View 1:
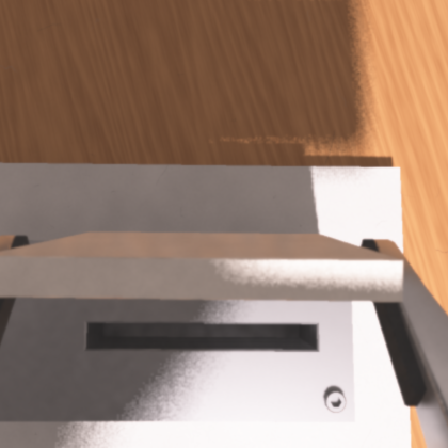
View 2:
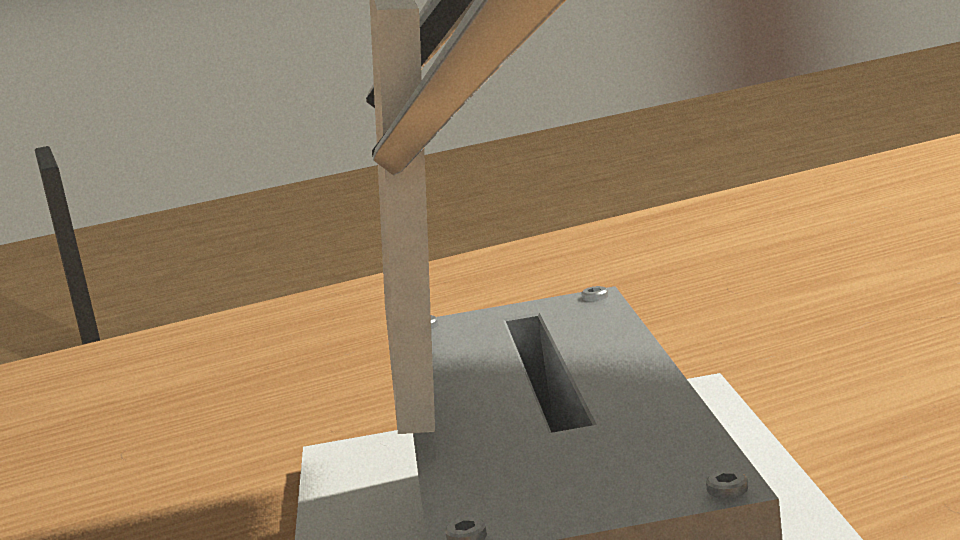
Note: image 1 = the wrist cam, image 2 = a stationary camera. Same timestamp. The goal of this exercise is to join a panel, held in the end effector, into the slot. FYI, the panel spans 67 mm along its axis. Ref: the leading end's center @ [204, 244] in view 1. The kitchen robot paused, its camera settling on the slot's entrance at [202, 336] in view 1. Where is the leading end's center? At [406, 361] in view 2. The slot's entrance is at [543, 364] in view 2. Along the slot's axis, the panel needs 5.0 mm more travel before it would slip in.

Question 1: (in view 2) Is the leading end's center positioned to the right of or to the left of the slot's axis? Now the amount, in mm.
left, 24.7 mm
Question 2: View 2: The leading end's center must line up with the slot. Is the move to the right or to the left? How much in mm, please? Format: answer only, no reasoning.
right, 24.7 mm
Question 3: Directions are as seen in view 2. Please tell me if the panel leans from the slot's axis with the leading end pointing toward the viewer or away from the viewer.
away
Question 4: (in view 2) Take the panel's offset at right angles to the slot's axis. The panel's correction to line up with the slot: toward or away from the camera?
Away
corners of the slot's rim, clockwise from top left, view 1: [86, 323], [317, 324], [317, 350], [85, 349]
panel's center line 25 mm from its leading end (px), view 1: [200, 252]
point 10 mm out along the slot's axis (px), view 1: [202, 341]
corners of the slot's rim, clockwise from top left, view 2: [505, 319], [537, 313], [593, 424], [551, 431]
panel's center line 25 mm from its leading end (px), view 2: [400, 230]
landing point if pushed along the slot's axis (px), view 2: [411, 387]
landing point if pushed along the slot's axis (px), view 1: [204, 244]
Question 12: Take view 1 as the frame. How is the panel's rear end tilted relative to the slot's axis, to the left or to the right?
left
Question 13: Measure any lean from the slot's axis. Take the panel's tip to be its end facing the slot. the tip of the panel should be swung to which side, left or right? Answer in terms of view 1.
left
